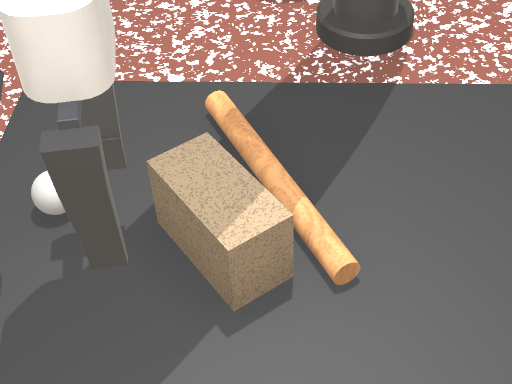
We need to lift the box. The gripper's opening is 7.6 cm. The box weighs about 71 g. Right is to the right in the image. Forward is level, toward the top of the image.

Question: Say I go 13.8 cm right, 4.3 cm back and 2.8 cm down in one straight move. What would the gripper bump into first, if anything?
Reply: The box
